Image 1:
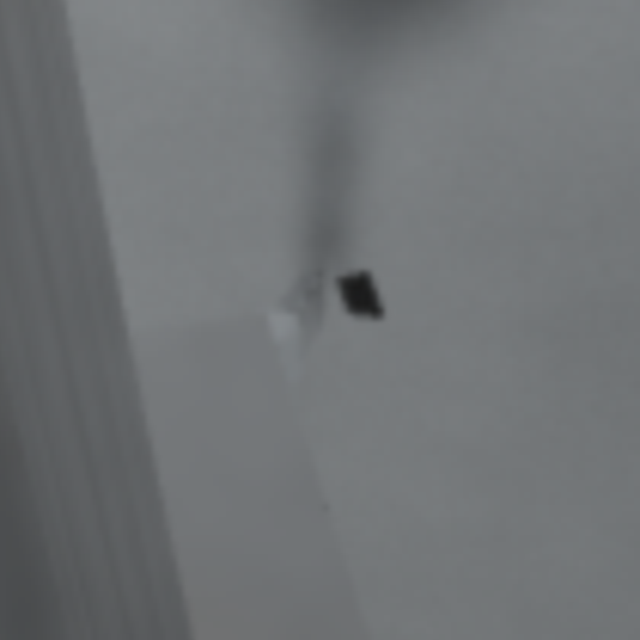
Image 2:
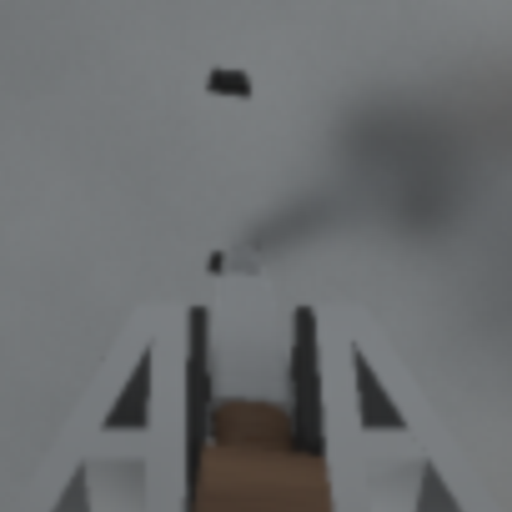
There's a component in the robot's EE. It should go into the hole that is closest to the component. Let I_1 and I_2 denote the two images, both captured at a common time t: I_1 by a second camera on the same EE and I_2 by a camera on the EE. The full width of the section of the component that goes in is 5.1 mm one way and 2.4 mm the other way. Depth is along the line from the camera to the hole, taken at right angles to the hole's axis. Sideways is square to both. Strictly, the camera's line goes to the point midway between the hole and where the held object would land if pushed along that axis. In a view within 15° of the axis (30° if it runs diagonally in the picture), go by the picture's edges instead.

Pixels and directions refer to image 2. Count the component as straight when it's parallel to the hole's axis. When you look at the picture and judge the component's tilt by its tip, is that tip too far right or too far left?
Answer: The tip is too far left.

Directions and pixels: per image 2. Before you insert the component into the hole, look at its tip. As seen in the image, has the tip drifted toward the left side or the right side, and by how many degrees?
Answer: The left side, 17 degrees

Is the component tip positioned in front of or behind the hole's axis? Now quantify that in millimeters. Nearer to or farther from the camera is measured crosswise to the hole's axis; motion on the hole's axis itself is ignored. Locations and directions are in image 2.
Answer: 3.6 mm in front

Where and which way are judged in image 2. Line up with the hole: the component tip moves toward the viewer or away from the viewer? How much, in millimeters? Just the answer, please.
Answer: 3.6 mm away

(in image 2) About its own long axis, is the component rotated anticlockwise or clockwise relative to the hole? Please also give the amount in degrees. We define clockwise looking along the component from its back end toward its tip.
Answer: Hard to tell from this view: probably between 33 degrees clockwise and 3 degrees clockwise. I'd look again from closer, or from another side.

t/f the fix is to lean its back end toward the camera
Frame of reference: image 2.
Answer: false
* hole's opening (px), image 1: (359, 296)
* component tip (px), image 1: (319, 284)
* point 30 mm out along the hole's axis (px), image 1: (283, 592)
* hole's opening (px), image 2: (228, 265)
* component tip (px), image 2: (242, 248)
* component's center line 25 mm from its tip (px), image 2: (247, 342)
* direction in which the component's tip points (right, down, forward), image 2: [0.00, -0.43, 0.90]
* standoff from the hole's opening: 0.5 mm
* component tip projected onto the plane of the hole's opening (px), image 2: (243, 246)
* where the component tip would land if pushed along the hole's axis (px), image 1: (320, 280)

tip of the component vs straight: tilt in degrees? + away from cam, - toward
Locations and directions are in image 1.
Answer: +20°

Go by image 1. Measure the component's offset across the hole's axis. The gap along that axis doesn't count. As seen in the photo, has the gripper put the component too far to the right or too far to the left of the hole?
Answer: It has put it too far to the left.

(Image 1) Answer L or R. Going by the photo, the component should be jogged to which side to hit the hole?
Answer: R
